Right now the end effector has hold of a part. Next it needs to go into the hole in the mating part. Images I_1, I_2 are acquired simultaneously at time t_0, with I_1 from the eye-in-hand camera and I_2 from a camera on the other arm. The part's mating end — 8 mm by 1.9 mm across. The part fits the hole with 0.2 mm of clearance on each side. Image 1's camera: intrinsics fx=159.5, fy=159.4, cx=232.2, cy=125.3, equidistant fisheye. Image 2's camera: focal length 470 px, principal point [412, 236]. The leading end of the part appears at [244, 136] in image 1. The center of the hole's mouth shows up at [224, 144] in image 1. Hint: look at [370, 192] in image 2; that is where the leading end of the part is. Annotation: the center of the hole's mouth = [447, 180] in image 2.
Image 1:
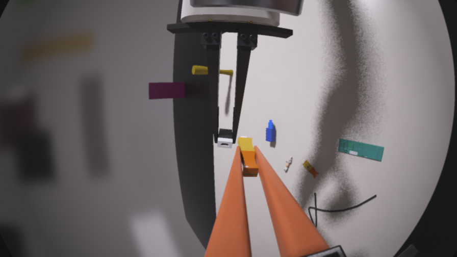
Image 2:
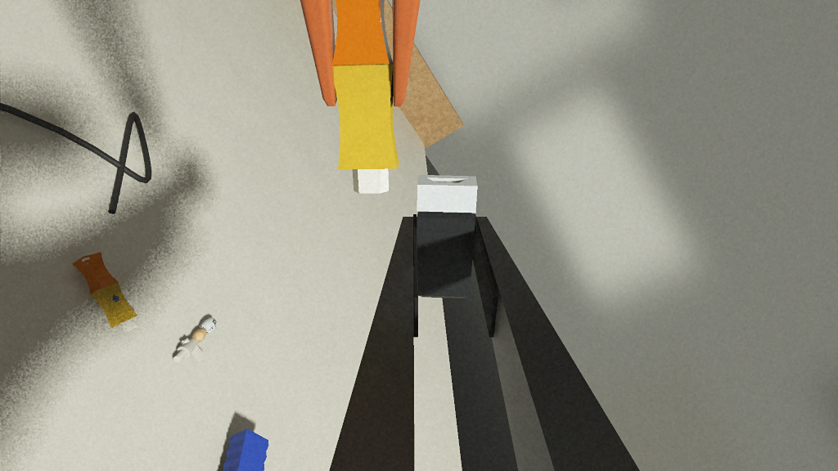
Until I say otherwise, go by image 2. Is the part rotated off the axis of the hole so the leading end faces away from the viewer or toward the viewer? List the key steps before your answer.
If it were straight, the part would be seen about 69° from end-on
It's seen about 76° from end-on
Its rear end leans 76 - 69 = 7° away from the viewer, so its leading end points toward the viewer
Final answer: Toward

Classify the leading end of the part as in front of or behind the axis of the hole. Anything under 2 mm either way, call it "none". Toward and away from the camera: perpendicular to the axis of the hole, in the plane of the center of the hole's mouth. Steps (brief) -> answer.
Image 2: leading end at [370, 192], hole at [447, 180]
Image 1: leading end at [244, 136], hole at [224, 144]
Let g be the gap along the axis, d the offset away from image 2's camera, and s the offset to the right in image 2
s ≈ -17.7 mm
In image 2 it looks -3.2 mm out along the axis: 0.94 g + 0.34 d + 0.03 s = -3.2
In image 1 it looks -8.0 mm out along the axis: 0.47 g + 0.88 d + 0.02 s = -8.0
Solving: g = 0.4 mm, d = -8.9 mm
Final answer: In front

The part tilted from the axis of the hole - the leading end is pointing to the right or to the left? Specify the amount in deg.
Right, 1°

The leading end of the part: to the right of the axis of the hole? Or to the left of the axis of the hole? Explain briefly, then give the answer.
Leading end at [370, 192], hole at [447, 180]
Gap along the axis ≈ 0.4 mm
Pushed straight in, it lands at [370, 193]
Its miss has a component of 76.4 px to the left
Scale that way ≈ 4.31 px/mm
Offset = 76.4 / 4.31 = 17.7 mm
Final answer: Left
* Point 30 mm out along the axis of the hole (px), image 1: [223, 162]
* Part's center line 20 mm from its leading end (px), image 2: [365, 99]
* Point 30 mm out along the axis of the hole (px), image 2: [452, 46]
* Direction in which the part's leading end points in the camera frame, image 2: [0.02, 0.94, 0.33]
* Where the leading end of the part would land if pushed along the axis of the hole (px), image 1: [244, 136]

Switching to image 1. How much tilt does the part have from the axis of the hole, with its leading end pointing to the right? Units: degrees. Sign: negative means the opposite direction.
-1

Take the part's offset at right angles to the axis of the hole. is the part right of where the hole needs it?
yes

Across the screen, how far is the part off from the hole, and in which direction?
18.6 mm to the right
